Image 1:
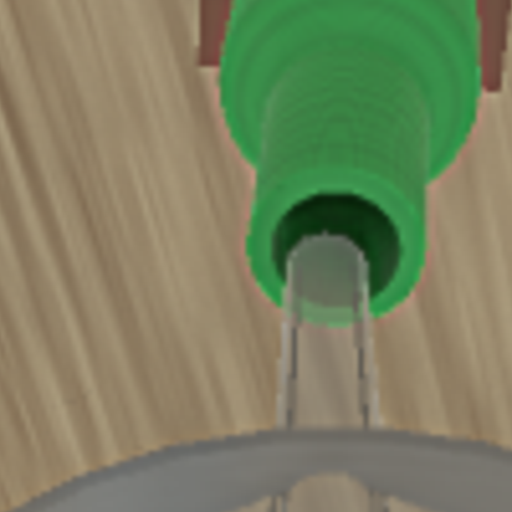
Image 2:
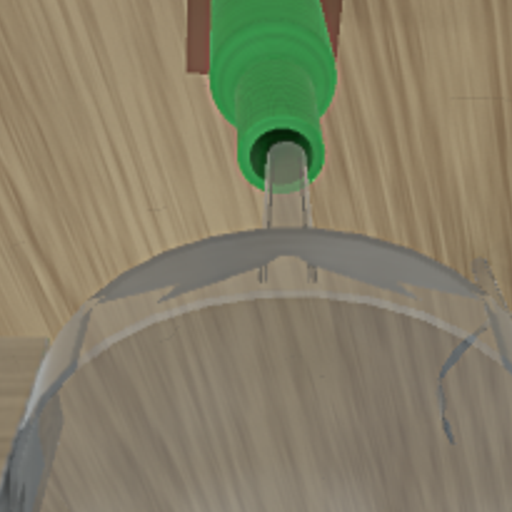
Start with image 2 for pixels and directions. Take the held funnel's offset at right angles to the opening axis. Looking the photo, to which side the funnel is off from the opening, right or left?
Right

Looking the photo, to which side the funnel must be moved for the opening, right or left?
Left

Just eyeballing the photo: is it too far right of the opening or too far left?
It's too far right.

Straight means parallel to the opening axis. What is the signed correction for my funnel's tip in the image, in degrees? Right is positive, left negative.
-2.7°

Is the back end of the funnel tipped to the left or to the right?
left

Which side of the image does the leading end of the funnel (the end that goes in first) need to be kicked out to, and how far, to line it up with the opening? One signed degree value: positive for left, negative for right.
2.7°
